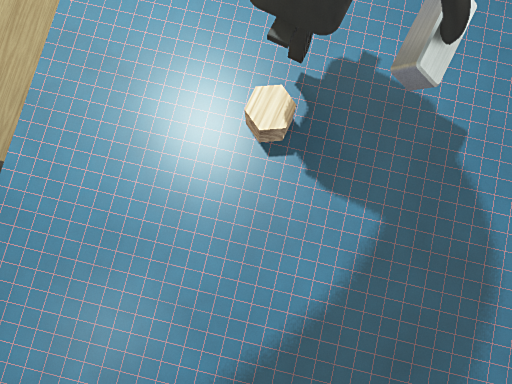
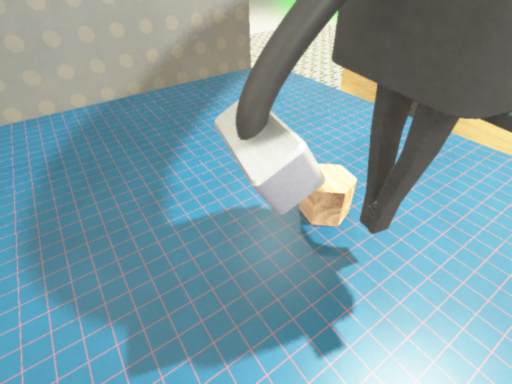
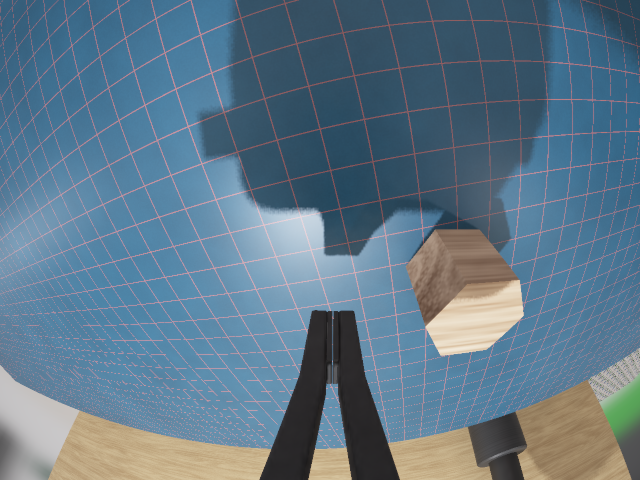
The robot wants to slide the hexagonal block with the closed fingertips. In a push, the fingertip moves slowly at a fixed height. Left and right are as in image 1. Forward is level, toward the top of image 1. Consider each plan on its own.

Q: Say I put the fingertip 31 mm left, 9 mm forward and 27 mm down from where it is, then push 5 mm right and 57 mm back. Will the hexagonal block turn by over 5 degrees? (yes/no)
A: no

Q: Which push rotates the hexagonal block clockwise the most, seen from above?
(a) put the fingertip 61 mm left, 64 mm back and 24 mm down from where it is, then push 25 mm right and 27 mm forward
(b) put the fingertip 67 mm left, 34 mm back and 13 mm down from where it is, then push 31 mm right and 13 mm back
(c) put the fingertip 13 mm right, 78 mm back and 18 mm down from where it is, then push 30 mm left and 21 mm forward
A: (a)

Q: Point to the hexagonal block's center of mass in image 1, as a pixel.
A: (269, 115)

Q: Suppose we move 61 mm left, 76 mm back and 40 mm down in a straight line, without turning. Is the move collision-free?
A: No.

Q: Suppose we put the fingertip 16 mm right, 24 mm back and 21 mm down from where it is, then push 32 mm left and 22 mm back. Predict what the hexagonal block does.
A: It slides along with almost no turn.

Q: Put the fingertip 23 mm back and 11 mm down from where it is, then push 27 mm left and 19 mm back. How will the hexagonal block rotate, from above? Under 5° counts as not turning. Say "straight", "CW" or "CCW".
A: CCW
